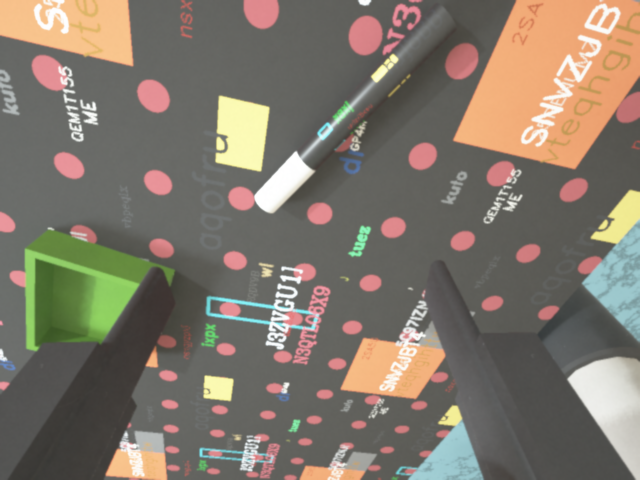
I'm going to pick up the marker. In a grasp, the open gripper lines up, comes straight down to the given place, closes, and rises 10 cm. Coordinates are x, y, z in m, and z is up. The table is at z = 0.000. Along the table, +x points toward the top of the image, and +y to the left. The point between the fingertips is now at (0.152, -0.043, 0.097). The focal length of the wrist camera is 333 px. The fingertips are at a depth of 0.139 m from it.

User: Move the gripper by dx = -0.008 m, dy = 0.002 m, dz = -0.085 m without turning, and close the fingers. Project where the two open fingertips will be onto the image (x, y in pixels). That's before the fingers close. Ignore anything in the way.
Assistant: (217, 206) and (384, 203)

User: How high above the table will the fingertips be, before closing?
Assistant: 0.013 m

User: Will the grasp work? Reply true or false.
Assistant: false

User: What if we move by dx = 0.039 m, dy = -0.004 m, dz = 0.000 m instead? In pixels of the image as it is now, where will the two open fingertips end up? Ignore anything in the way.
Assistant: (152, 203) and (457, 196)

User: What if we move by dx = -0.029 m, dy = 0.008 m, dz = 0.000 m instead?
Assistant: (169, 333) and (398, 328)

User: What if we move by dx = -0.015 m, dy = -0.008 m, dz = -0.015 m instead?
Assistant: (206, 289) and (428, 284)

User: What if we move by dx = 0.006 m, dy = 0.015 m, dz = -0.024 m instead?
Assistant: (152, 243) and (382, 238)
